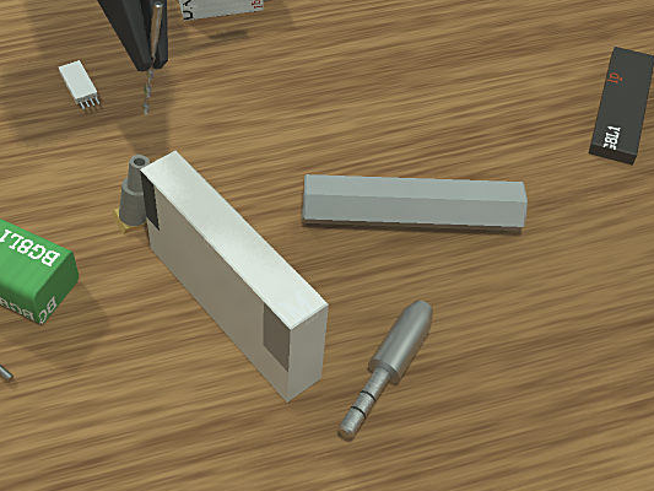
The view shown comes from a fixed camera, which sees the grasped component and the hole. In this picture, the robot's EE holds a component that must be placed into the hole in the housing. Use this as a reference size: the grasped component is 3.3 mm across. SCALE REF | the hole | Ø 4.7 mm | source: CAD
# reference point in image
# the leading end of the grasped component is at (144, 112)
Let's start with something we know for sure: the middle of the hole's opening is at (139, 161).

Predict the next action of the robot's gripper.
It's lined up and straight, so push it straight in.
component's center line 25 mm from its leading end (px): (151, 61)
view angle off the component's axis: 51 degrees
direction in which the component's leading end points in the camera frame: [-0.17, 0.72, 0.68]
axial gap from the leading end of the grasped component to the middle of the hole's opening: 26 mm
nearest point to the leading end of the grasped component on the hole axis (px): (145, 113)
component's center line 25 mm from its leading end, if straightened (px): (151, 61)
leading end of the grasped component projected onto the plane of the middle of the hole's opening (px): (139, 160)
